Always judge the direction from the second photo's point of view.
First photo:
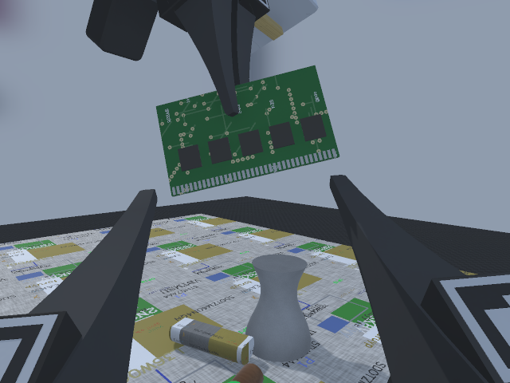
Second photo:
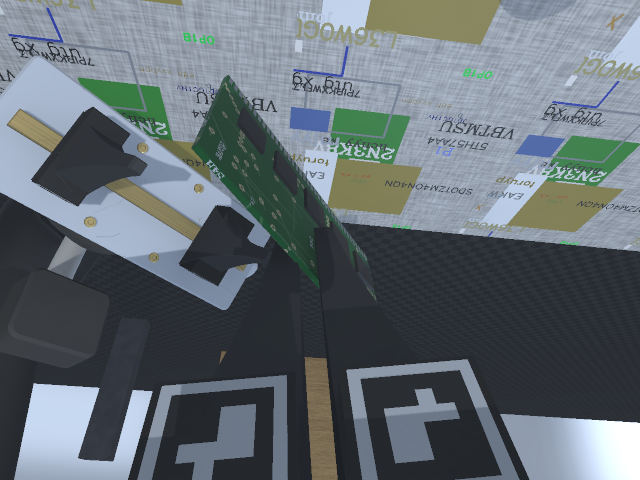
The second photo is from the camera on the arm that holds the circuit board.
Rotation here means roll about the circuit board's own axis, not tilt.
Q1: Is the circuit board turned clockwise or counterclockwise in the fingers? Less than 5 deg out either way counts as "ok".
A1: counterclockwise
